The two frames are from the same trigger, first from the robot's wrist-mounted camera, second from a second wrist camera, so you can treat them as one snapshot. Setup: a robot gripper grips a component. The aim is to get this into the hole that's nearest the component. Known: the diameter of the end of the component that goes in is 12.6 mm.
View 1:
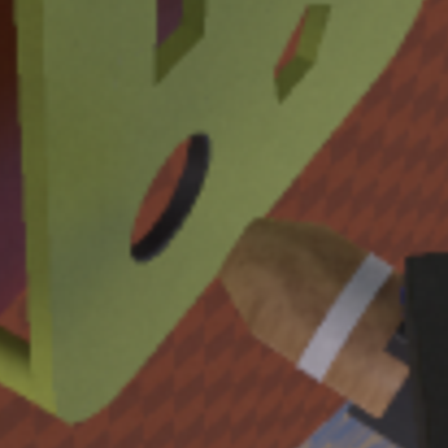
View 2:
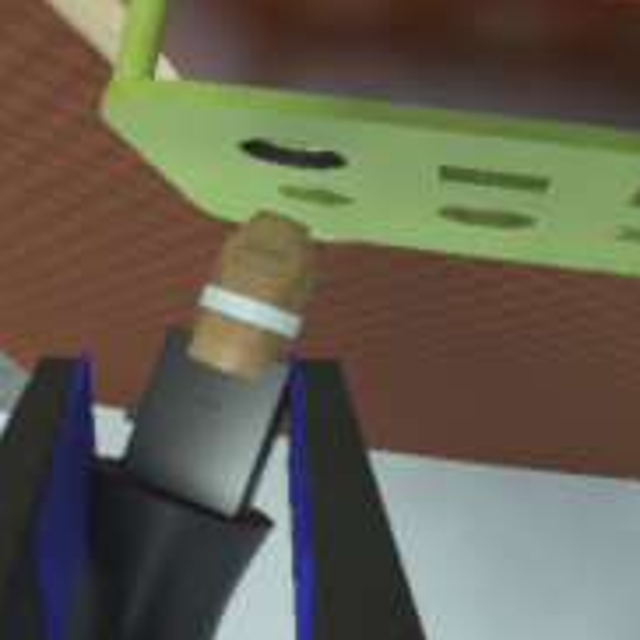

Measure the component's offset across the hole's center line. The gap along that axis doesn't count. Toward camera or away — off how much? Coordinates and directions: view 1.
1 mm toward the camera.

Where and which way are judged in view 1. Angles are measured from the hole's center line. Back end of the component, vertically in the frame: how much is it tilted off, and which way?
5°, down

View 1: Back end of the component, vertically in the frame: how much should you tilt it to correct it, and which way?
5°, up

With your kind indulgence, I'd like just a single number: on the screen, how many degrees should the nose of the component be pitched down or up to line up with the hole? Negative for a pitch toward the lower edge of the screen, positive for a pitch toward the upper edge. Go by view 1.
-5°

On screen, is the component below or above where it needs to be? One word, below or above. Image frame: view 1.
below

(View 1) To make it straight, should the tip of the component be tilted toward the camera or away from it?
The tip should be tilted 9° away from the camera.

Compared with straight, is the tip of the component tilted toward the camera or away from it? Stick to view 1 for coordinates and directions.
The tip is tilted 9° toward the camera.

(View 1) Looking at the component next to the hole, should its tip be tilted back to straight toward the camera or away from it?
Its tip should be tilted back away from the camera.
